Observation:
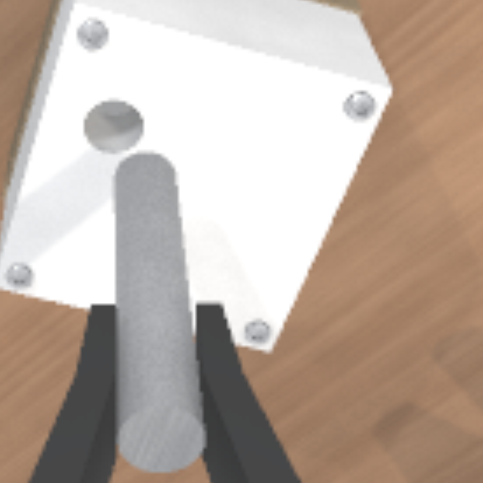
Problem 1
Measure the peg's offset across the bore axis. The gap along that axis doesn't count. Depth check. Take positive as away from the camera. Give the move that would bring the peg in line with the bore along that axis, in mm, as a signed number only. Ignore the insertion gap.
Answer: -3
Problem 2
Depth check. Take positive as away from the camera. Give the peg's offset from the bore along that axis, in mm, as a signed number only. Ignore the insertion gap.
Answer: +3
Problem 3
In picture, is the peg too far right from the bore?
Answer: Yes
